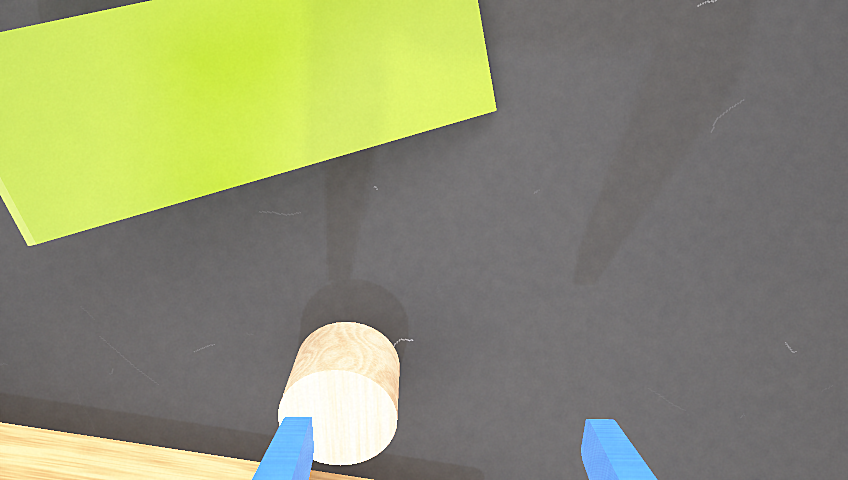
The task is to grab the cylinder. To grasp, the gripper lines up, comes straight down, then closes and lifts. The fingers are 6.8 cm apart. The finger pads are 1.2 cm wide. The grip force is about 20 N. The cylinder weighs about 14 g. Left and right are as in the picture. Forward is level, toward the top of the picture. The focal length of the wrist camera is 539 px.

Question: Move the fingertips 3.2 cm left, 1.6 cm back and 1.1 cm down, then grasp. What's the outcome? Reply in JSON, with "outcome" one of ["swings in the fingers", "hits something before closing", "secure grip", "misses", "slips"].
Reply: {"outcome": "misses"}
